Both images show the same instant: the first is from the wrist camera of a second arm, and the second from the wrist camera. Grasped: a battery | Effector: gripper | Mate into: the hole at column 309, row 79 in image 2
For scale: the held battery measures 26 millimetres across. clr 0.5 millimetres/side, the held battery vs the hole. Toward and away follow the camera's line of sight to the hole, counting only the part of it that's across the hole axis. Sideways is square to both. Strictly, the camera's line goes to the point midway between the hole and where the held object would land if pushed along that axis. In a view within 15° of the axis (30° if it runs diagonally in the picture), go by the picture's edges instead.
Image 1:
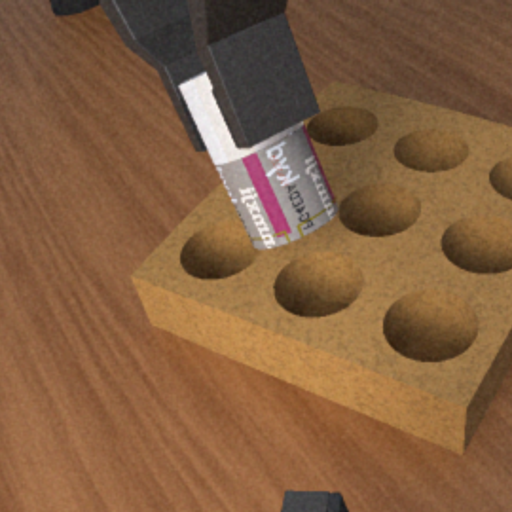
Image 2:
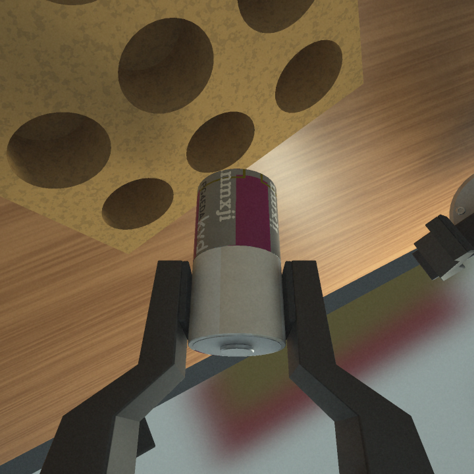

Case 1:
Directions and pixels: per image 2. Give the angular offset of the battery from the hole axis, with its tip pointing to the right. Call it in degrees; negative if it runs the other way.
25

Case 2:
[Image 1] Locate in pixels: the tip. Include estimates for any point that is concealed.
[296, 226]

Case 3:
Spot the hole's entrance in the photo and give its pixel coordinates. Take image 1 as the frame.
[430, 324]

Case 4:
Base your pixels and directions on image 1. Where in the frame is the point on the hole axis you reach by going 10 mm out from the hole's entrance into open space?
[430, 300]

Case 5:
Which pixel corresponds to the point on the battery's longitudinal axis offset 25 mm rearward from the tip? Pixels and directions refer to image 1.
[260, 146]

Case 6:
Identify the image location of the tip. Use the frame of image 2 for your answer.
[237, 193]

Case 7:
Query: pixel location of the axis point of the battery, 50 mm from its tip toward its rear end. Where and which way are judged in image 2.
[237, 347]

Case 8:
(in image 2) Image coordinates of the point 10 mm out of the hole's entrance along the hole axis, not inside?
[325, 96]

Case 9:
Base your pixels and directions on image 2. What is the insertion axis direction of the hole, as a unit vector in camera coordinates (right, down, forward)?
[-0.47, -0.76, 0.45]

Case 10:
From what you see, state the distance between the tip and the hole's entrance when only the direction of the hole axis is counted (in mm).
20.5 mm

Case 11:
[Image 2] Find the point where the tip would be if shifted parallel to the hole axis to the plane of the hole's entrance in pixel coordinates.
[209, 152]

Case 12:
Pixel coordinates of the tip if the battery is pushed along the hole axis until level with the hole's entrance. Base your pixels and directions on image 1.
[305, 277]
